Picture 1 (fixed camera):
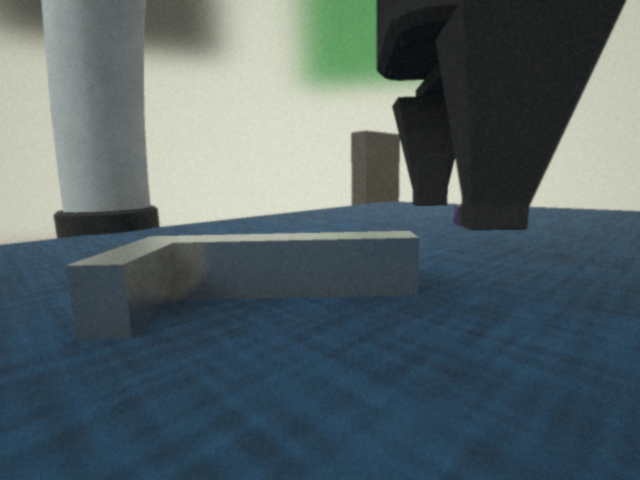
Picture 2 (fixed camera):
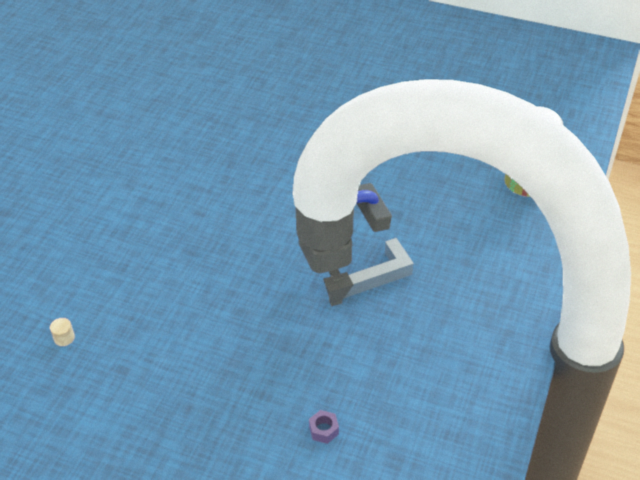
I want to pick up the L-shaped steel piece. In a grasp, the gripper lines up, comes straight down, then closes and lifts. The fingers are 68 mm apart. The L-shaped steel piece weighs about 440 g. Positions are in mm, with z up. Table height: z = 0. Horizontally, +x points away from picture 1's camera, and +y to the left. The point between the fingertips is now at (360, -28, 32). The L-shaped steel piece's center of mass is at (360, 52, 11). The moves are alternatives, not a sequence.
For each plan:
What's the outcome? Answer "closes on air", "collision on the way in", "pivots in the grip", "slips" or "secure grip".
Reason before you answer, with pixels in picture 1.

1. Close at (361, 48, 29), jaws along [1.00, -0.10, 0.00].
Open fingertips: (223, 238) and (274, 213)
Their height above the table: 29 mm
Way in: clear.
Between the pads: nothing. They close 6 mm short of it.
Answer: closes on air

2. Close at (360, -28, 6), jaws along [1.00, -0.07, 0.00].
Open fingertips: (480, 309) and (430, 258)
Their height above the table: 6 mm
Way in: clear.
Between the pads: nothing. They close 7 mm to the side of it.
Answer: closes on air

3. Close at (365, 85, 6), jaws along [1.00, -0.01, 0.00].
Open fingertips: (126, 309) and (199, 260)
Their height above the table: 6 mm
Way in: a finger hits the L-shaped steel piece at (94, 260).
Answer: collision on the way in

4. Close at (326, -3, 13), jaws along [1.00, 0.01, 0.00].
Open fingertips: (385, 260) and (445, 336)
Their height above the table: 13 mm
Way in: a finger hits the L-shaped steel piece at (402, 236).
Answer: collision on the way in

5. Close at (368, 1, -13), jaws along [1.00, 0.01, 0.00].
Open fingertips: (363, 290) and (389, 354)
Their height above the table: -13 mm
Way in: a finger hits the table at (348, 264).
Answer: collision on the way in
